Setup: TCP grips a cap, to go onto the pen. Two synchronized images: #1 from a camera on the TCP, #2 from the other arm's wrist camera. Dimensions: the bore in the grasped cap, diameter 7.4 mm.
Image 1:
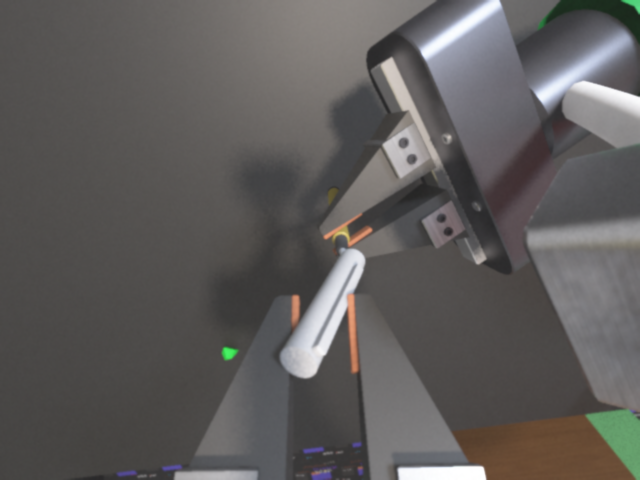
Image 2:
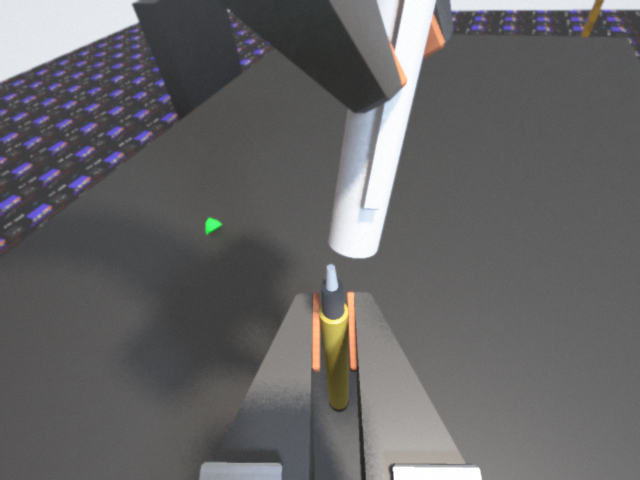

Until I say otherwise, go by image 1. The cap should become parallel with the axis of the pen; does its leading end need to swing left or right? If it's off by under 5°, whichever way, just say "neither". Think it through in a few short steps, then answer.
Leading end at (352,260)
50 mm back along its center line: (304,351)
If it were straight, that would be at (372,358)
The difference has a component of 65.8 px left
At about 4.0 px/mm, that's 65.8 / 4.0 = 16.4 mm
Its rear end leans asin(16.4 / 50) = 19° that way, so its leading end points right
Final answer: Left
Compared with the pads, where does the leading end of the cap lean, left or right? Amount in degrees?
Right, 19°
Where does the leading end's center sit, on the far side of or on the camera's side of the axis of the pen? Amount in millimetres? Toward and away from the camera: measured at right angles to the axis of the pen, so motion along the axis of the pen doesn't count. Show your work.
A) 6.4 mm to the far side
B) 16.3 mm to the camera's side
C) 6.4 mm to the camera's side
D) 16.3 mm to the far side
Image 1: leading end at (352,260), pen at (343,259)
Image 2: leading end at (352,245), pen at (330,267)
Let g be the gap along the axis, d the offset away from image 1's camera, and s the offset to the right in image 1
s ≈ 3.4 mm
In image 1 it looks 0.8 mm out along the axis: 0.49 g + 0.87 d - 0.02 s = 0.8
In image 2 it looks 4.6 mm across the axis (right is positive): -0.92 d - 0.39 s = 4.6
Solving: g = 13.2 mm, d = -6.4 mm
Final answer: C
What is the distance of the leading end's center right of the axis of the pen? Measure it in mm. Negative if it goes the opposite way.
3.4
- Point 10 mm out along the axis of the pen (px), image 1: (345,271)
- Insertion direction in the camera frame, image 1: [0.00, -0.44, 0.90]
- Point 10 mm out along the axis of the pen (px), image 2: (328,238)
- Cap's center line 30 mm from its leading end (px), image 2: (384,77)
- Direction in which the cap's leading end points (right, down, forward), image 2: [-0.11, 0.86, 0.50]
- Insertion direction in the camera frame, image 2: [0.07, 0.68, 0.73]
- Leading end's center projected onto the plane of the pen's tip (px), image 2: (352,285)
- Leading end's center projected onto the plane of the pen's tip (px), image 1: (349,244)
